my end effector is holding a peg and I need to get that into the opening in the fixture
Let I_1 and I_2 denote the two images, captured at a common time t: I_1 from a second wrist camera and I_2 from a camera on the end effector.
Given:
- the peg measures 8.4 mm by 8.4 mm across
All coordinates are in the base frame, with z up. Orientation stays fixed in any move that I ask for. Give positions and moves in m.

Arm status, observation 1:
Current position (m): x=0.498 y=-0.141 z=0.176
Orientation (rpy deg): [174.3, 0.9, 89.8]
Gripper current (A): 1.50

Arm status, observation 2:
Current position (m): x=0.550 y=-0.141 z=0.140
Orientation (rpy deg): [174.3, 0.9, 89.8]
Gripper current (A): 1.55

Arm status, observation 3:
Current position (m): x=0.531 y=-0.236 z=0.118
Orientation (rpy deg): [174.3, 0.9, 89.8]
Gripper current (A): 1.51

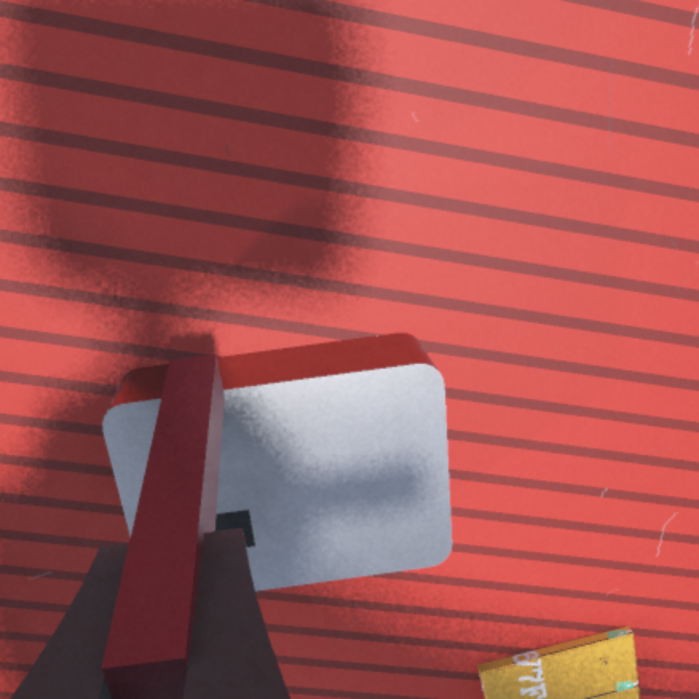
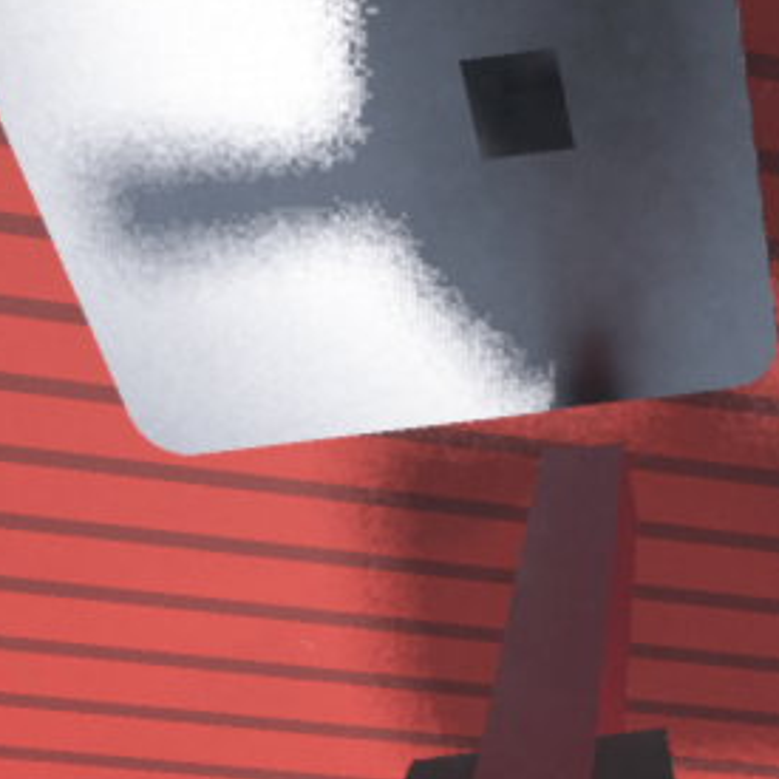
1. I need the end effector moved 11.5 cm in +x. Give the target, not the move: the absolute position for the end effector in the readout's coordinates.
x=0.646 y=-0.236 z=0.118
